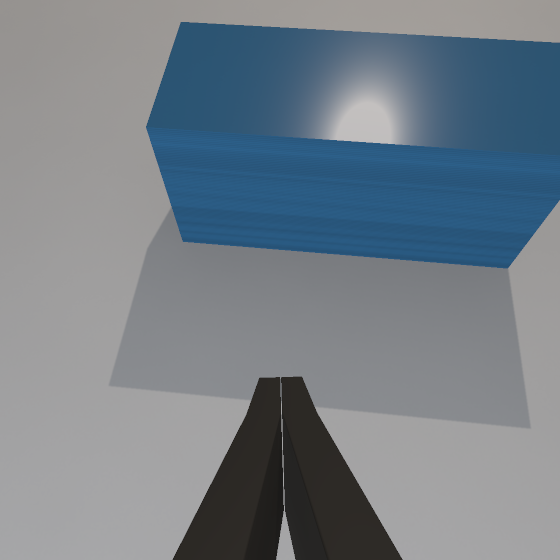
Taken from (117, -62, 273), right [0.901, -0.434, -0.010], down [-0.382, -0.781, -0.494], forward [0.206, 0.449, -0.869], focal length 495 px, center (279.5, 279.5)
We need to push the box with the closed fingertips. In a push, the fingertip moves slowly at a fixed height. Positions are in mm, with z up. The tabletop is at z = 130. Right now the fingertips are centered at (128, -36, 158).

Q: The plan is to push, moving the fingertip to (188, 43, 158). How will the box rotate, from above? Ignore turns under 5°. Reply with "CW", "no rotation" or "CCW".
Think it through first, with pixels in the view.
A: The push goes from (281, 421) to (340, 119).
In the view, it goes mostly up.
The center of mass is at (353, 151). Projected to the push's height, it's at (354, 146).
The push's line passes left of the center of mass.
Pushing up, left of the center of mass, turns it clockwise.
Answer: CW

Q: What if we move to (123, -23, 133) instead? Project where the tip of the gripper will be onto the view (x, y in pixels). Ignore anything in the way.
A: (246, 411)

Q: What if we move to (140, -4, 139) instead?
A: (272, 321)

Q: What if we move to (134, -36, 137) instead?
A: (302, 431)

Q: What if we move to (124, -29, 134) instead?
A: (259, 425)
